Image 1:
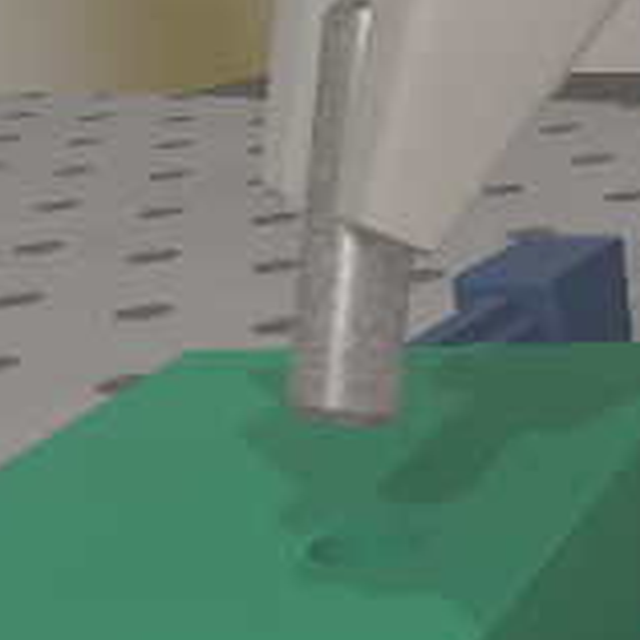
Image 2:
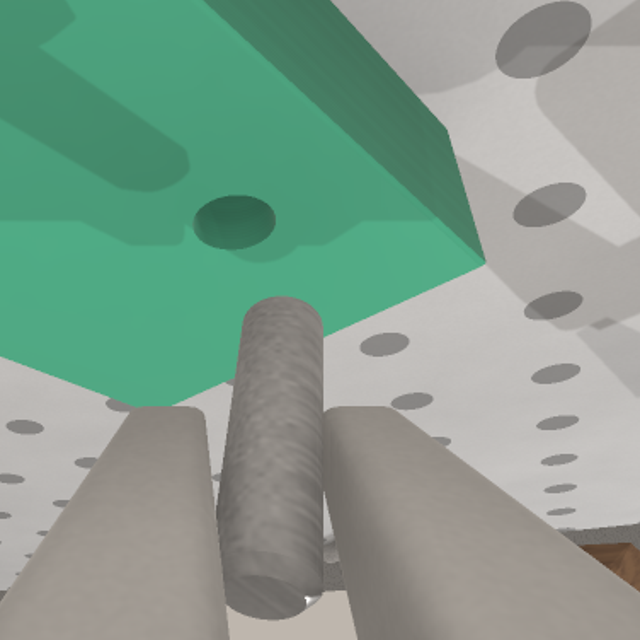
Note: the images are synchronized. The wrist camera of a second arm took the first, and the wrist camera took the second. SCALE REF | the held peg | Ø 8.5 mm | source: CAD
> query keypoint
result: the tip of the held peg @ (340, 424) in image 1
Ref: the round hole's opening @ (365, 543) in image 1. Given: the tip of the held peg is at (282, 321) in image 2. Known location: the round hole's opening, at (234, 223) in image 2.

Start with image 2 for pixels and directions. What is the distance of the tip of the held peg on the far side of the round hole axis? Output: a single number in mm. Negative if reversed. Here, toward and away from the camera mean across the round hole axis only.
2.7
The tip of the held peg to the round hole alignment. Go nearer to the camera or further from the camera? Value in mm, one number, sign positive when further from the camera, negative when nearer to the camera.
-2.7
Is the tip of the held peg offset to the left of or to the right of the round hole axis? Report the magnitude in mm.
4.5 mm right
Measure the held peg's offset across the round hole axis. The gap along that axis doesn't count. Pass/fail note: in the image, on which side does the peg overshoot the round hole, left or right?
Right
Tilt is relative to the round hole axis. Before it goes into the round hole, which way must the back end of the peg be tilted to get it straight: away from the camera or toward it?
The back end must be tilted 20.2° away from the camera.
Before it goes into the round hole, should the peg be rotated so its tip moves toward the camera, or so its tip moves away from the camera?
It should be rotated so its tip moves toward the camera.
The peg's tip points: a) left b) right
b
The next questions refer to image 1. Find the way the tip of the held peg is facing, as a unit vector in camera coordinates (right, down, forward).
[-0.11, 0.99, 0.08]
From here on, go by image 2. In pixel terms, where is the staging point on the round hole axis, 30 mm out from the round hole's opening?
(249, 477)
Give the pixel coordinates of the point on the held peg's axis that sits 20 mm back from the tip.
(272, 466)
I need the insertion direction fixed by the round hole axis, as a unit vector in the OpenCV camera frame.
[0.00, -0.87, 0.49]
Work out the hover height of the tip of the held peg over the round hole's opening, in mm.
11.9
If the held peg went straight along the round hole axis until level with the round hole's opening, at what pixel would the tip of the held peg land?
(274, 234)
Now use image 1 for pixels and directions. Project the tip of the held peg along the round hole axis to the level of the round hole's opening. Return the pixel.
(364, 566)
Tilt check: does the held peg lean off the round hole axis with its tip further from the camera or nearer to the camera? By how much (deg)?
15.4 deg nearer
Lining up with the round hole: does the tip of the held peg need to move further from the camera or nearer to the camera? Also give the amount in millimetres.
5.2 mm further
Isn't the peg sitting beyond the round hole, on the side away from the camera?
No
